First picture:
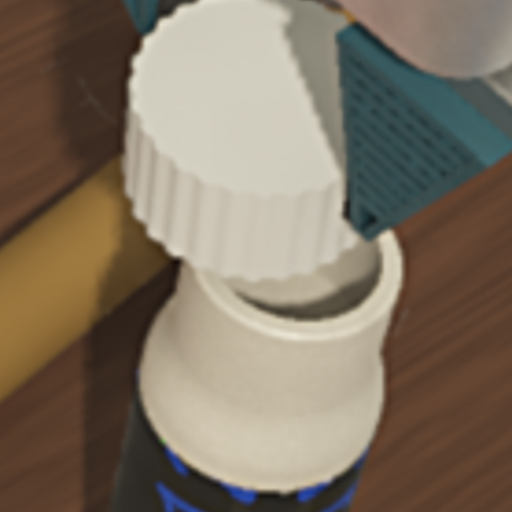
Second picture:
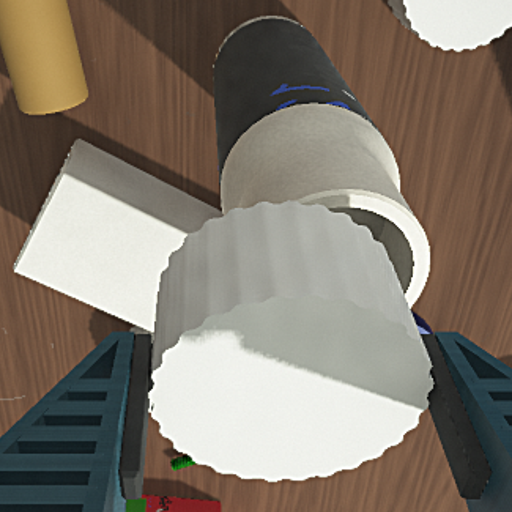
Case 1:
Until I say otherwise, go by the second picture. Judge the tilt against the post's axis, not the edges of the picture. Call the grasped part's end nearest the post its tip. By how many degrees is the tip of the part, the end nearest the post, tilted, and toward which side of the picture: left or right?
2° to the right
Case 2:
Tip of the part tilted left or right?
Right
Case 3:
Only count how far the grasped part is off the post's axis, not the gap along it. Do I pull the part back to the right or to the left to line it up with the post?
right
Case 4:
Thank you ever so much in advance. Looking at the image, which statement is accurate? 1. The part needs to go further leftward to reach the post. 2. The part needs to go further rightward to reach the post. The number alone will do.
2
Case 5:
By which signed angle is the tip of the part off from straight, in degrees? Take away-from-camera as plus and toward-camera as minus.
-6°
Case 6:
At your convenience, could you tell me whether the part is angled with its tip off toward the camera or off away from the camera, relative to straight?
Toward
